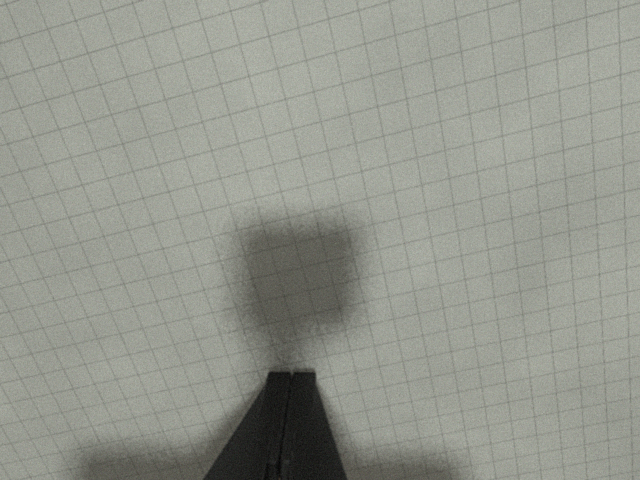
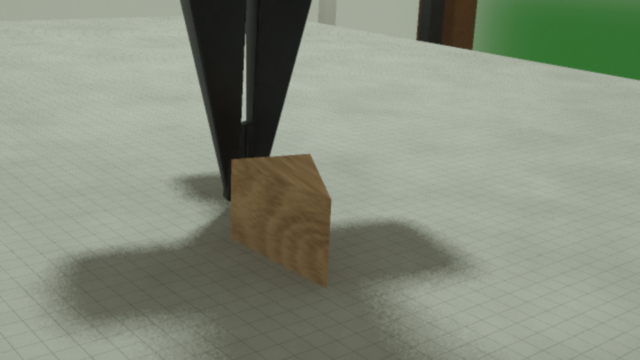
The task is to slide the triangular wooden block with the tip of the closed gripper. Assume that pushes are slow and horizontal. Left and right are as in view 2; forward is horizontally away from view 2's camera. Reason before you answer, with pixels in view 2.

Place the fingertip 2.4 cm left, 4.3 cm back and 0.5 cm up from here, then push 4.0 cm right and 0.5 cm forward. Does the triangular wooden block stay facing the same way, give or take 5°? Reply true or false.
Center of mass: [287, 210]
Path: [170, 218] to [274, 218]
Looking along the push, its line passes 1.0 cm left of the center of mass.
Pushing on the left turns it clockwise.
Answer: false
